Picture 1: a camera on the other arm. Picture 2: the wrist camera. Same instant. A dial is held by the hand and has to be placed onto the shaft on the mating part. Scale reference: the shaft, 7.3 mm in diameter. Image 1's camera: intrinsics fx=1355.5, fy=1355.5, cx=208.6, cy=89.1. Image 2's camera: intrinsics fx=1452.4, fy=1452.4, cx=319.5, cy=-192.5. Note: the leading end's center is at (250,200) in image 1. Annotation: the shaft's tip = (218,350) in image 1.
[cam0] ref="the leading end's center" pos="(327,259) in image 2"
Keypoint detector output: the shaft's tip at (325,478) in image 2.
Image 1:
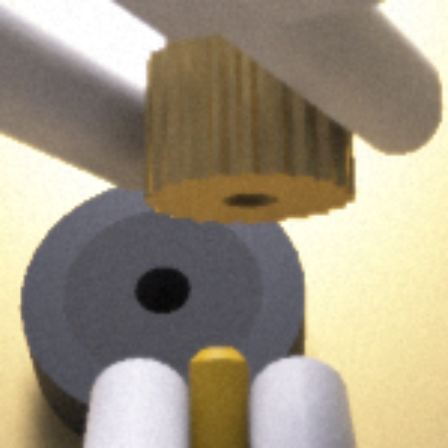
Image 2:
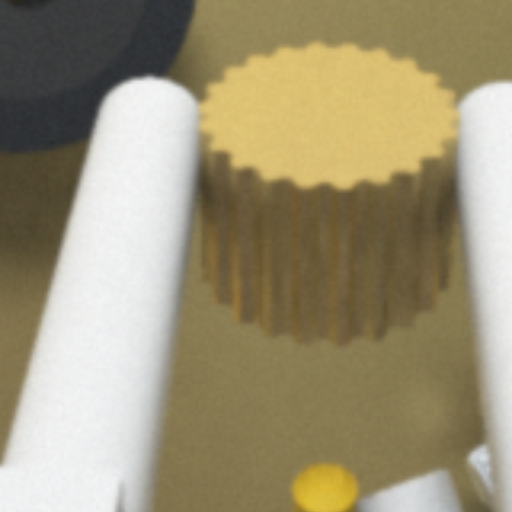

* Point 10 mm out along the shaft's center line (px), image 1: (217,269)

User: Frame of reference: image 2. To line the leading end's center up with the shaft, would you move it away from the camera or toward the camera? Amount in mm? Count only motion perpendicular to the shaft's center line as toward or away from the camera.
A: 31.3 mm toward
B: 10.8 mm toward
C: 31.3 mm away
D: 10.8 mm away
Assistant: B

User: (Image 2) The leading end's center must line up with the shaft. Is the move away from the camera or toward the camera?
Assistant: Toward
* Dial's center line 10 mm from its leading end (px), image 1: (248,129)
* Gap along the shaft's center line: 21.2 mm
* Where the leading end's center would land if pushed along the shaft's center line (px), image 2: (325,406)
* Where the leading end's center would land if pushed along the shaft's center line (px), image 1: (253,360)
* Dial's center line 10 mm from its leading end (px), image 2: (328,185)
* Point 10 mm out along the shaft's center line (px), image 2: (326,407)
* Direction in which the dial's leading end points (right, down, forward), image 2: [-0.01, 0.93, 0.36]

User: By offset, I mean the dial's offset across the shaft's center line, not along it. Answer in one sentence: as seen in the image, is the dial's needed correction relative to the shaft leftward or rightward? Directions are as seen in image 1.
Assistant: Its needed correction is leftward.

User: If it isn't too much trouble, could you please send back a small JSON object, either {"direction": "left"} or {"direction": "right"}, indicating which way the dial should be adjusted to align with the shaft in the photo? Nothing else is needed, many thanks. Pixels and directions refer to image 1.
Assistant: {"direction": "left"}
